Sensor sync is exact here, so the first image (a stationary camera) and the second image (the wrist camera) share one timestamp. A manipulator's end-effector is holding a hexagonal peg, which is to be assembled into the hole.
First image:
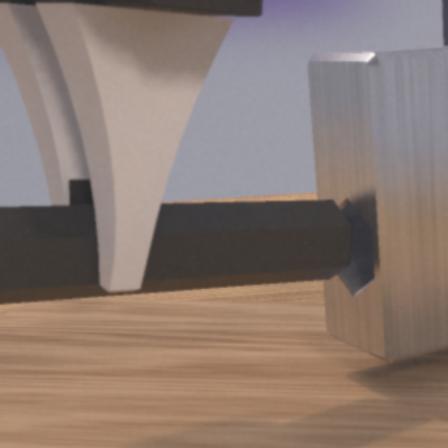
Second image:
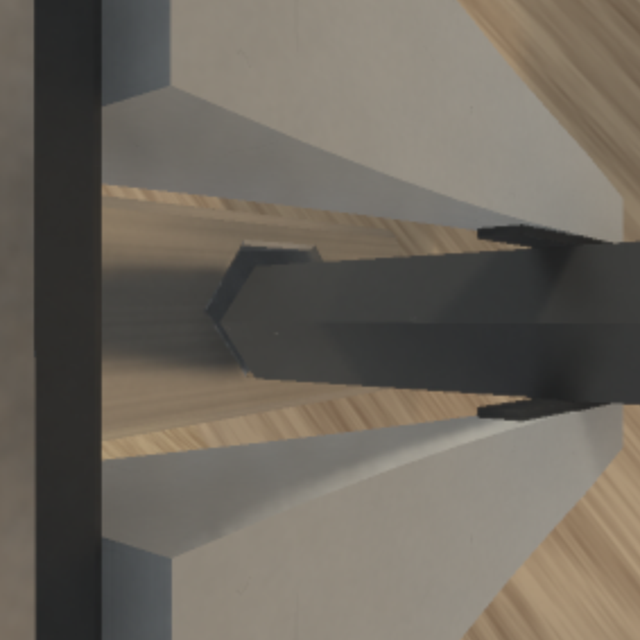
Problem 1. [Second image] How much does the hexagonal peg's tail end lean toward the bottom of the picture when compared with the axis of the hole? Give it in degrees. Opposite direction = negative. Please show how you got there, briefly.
Leading end at [284, 322]
50 mm back along its center line: [484, 322]
If it were straight, that would be at [509, 332]
The difference has a component of 8.7 px toward the top of the picture
At about 6.39 px/mm, that's 8.7 / 6.39 = 1.4 mm
Its tail end leans asin(1.4 / 50) = 2° that way, so its leading end points toward the bottom of the picture
Answer: -2
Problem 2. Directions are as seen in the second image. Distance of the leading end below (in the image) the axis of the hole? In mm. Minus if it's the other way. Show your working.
Leading end at [284, 322], hole at [283, 308]
Gap along the axis ≈ 3.5 mm
Pushed straight in, it lands at [270, 321]
Its miss has a component of 13.8 px toward the bottom of the picture
Scale that way ≈ 5.23 px/mm
Offset = 13.8 / 5.23 = 2.6 mm
Answer: 2.6
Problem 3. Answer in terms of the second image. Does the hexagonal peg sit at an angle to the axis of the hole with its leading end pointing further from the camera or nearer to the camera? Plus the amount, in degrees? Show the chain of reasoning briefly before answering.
If it were straight, the hexagonal peg would be seen about 38° from end-on
It's seen about 31° from end-on
Its tail end leans 38 - 31 = 7° nearer to the camera, so its leading end points further from the camera
Answer: 7° further
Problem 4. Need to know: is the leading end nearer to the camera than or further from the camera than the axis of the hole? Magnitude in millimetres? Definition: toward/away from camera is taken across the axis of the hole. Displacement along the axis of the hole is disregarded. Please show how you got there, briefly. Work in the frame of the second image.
The second image: leading end at [284, 322], hole at [283, 308]
The first image: leading end at [334, 239], hole at [350, 247]
Let g be the gap along the axis, d the offset away from the second image's camera, and s the offset downward in the second image
s ≈ 2.6 mm
In the second image it looks 0.2 mm out along the axis: 0.61 g + 0.79 d - 0.01 s = 0.2
In the first image it looks 3.9 mm out along the axis: 0.88 g + 0.15 d + 0.46 s = 3.9
Solving: g = 3.5 mm, d = -2.4 mm
Answer: 2.4 mm nearer
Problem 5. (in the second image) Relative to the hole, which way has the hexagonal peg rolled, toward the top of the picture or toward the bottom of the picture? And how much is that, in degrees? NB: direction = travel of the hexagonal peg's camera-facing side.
3° up
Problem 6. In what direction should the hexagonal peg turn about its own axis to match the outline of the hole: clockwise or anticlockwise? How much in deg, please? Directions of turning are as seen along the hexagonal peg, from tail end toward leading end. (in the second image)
3° anticlockwise
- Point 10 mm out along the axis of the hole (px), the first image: [319, 253]
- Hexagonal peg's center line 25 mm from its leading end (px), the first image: [255, 243]
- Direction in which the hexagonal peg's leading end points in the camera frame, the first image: [0.81, -0.08, 0.58]
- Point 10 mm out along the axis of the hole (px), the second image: [321, 309]
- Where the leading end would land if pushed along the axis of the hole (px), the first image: [345, 238]
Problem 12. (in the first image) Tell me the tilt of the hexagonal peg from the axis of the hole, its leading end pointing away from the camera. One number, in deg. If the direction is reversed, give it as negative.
3
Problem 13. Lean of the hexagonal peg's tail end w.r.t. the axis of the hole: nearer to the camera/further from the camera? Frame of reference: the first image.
Nearer
